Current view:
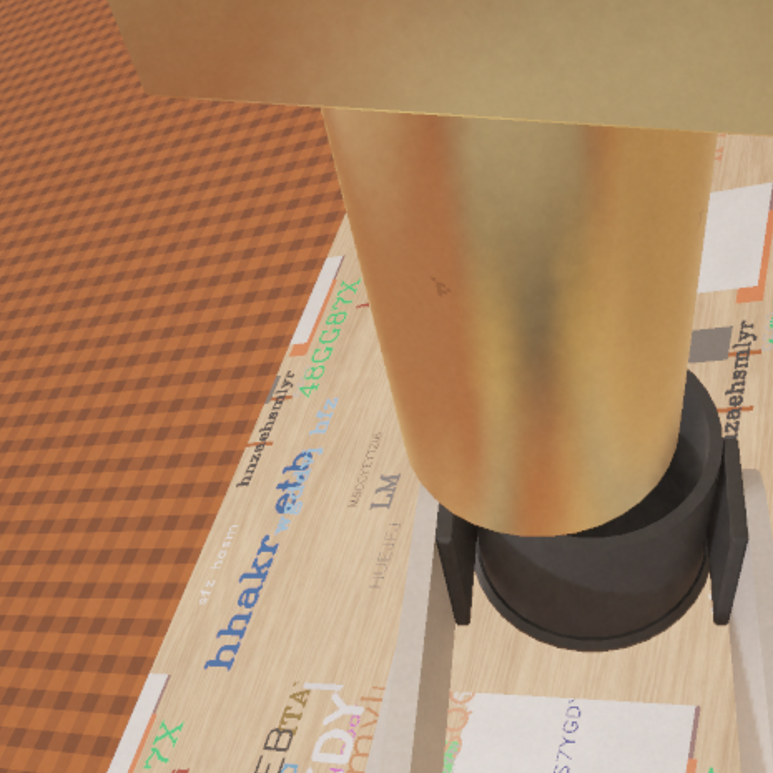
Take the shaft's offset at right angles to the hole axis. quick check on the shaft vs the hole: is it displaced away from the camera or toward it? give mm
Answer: toward the camera, 12 mm

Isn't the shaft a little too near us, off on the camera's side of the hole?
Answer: Yes

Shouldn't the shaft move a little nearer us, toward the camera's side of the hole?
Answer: No

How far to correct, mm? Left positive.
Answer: -6 mm
